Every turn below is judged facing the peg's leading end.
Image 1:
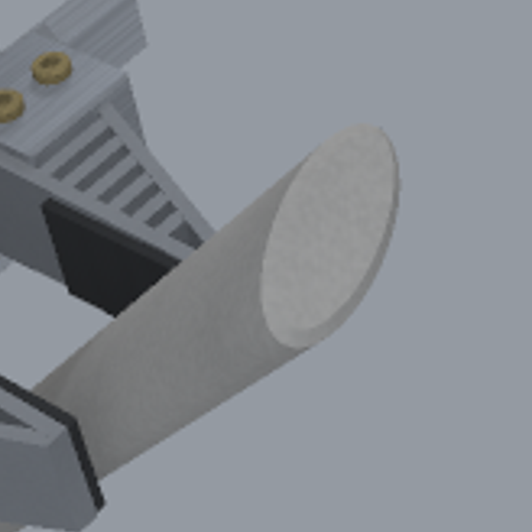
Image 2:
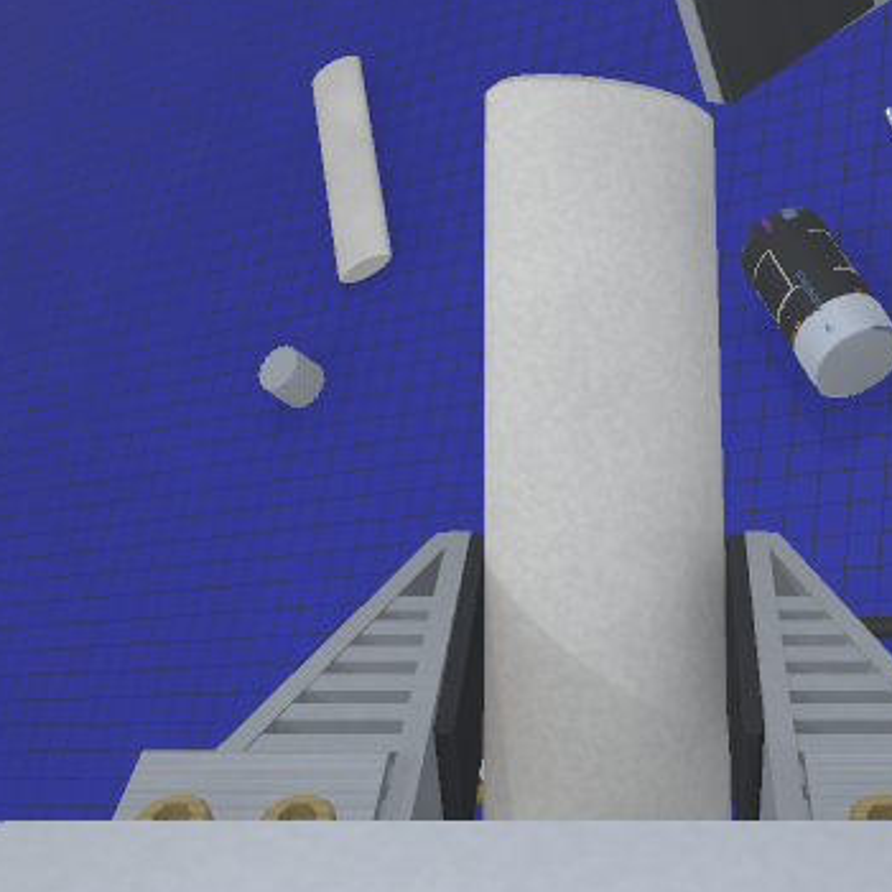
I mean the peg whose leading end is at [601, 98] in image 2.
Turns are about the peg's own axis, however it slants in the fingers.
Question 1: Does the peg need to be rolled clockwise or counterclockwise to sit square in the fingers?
clockwise

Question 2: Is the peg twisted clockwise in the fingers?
no
